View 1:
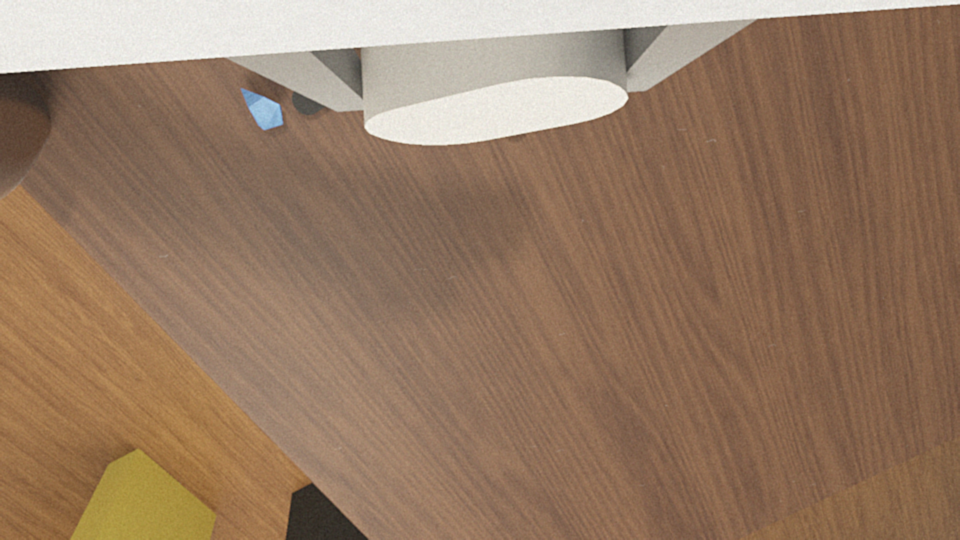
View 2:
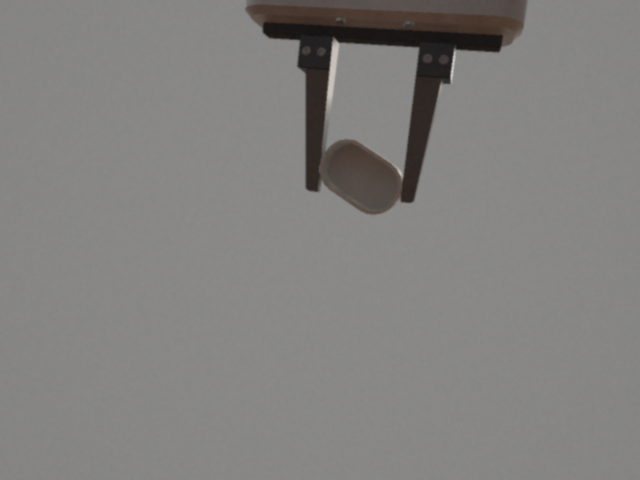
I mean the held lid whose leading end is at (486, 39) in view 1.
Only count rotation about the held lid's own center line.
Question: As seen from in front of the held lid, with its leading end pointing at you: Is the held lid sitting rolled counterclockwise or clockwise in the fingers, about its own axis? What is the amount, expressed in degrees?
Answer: clockwise, 27°
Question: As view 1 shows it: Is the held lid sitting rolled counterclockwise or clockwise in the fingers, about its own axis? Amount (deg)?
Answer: counterclockwise, 27°
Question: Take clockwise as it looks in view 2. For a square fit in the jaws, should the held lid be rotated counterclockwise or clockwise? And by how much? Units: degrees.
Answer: counterclockwise, 27°
